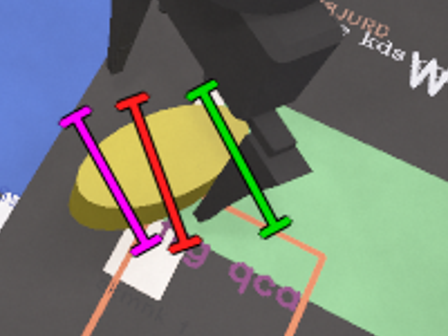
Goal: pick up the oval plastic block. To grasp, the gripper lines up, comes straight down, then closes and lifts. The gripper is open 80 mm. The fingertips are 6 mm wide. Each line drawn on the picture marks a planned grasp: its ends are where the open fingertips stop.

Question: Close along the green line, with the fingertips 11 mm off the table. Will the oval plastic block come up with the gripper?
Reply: No.
